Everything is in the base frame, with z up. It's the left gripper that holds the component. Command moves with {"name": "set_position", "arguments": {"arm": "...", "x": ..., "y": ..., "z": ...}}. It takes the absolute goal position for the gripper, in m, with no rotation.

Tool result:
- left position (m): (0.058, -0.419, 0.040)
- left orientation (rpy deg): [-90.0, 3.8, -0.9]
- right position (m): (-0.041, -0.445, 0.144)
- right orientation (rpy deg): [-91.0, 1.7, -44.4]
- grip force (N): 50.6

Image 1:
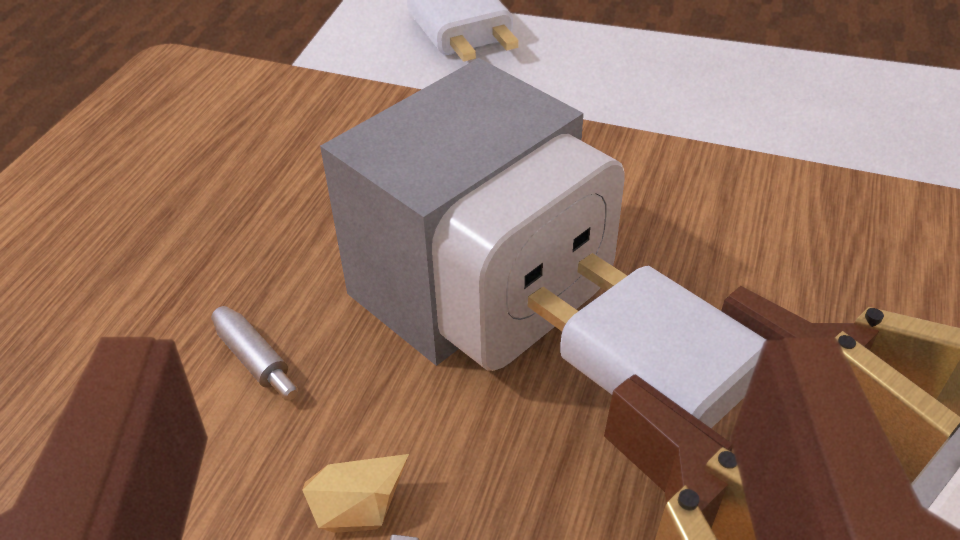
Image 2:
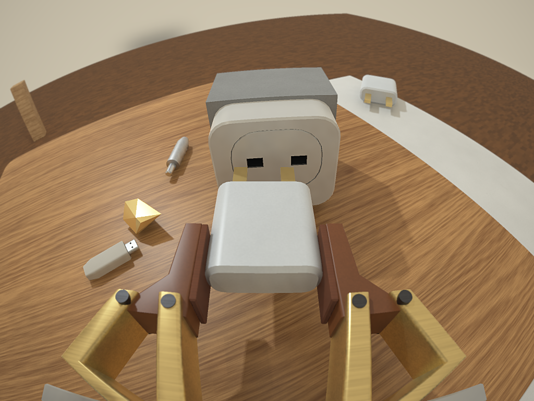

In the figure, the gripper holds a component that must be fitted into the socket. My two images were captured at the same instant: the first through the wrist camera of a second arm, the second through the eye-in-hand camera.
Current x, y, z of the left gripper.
(0.058, -0.419, 0.040)
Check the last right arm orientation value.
[-91.0, 1.7, -44.4]
